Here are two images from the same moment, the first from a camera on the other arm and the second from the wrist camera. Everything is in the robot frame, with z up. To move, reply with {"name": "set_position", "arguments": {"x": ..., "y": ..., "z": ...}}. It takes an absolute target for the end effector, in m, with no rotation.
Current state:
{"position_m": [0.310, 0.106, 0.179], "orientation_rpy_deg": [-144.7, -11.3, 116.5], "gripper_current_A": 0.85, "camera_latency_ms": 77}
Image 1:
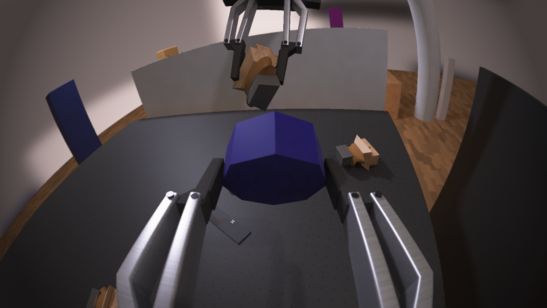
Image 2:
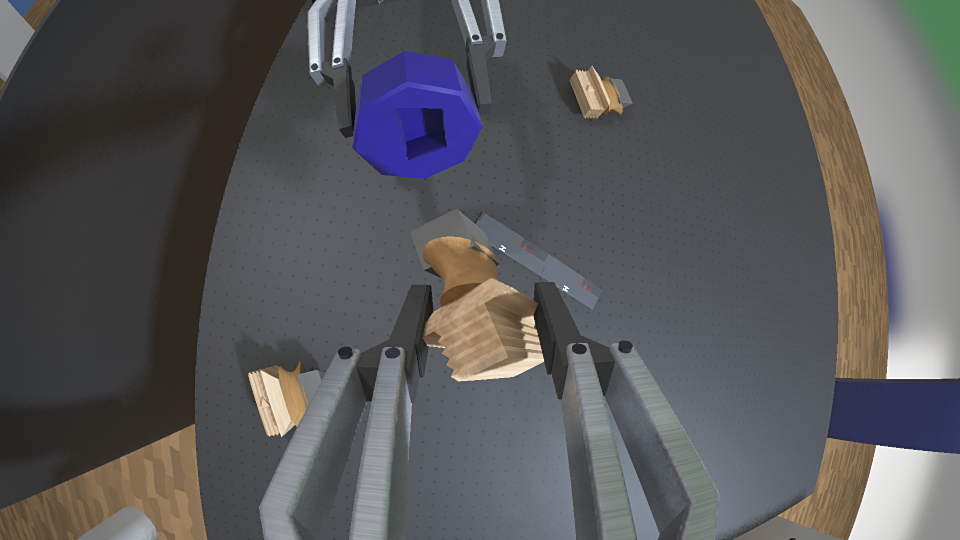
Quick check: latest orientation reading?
[-144.7, -11.3, 116.5]

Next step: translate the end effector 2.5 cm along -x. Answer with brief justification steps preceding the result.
Now at [0.310, 0.106, 0.179]
Move by [-0.025, 0.000, 0.000]
x: 0.310 - 0.025 = 0.285
y: 0.106 + 0.000 = 0.106
z: 0.179 + 0.000 = 0.179
Answer: {"name": "set_position", "arguments": {"x": 0.285, "y": 0.106, "z": 0.179}}
